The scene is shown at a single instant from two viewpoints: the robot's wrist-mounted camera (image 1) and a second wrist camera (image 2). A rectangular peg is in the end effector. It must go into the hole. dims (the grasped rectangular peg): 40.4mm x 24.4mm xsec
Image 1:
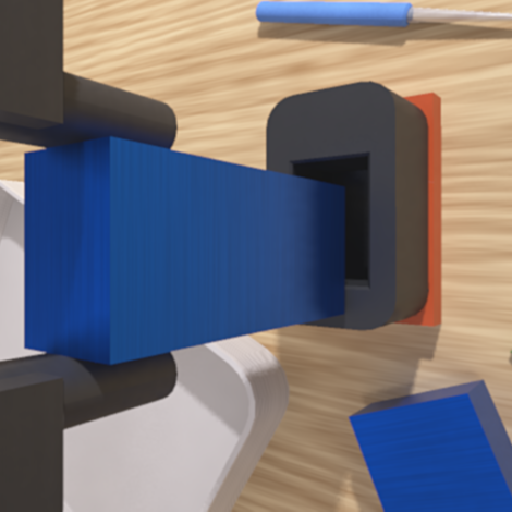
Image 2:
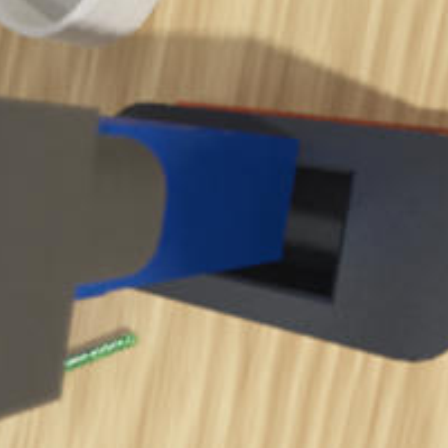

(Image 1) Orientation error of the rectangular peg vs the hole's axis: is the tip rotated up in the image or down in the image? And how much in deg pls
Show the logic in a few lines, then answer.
Tip at [308, 250]
50 mm back along its center line: [227, 250]
If it were straight, that would be at [227, 252]
The difference has a component of 1.7 px up in the image
At about 3.74 px/mm, that's 1.7 / 3.74 = 0.5 mm
Its tail end leans asin(0.5 / 50) = 1° that way, so its tip points down in the image
Answer: down, 1°
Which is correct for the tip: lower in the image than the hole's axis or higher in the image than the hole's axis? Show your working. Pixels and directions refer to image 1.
Tip at [308, 250], hole at [327, 222]
Gap along the axis ≈ 2.2 mm
Pushed straight in, it lands at [310, 250]
Its miss has a component of 28.3 px down in the image
Scale that way ≈ 3.02 px/mm
Offset = 28.3 / 3.02 = 9.4 mm
Answer: lower
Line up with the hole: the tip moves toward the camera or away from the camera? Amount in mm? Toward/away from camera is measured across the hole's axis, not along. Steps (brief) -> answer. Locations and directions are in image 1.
Image 1: tip at [308, 250], hole at [327, 222]
Image 2: tip at [195, 183], hole at [237, 217]
Let g be the gap along the axis, d the offset away from image 1's camera, and s the offset downward in image 1
s ≈ 9.4 mm
In image 1 it looks 5.3 mm out along the axis: 0.38 g + 0.92 d - 0.06 s = 5.3
In image 2 it looks 7.6 mm out along the axis: 0.39 g - 0.27 d + 0.88 s = 7.6
Solving: g = 2.1 mm, d = 5.5 mm
Answer: toward, 5.5 mm
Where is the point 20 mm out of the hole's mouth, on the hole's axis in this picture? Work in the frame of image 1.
[300, 220]
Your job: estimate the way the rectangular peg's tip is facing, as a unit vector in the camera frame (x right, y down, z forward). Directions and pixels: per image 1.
[0.68, 0.00, 0.74]
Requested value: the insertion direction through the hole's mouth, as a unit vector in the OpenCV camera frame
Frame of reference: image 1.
[0.68, -0.01, 0.74]
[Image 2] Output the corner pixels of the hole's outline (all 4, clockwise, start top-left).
[157, 145], [349, 173], [328, 299], [141, 254]
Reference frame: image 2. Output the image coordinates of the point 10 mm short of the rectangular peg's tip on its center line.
[174, 183]
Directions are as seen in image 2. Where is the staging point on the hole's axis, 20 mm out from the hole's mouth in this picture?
[194, 220]
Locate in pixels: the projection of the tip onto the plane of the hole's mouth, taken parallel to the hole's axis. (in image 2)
[200, 183]
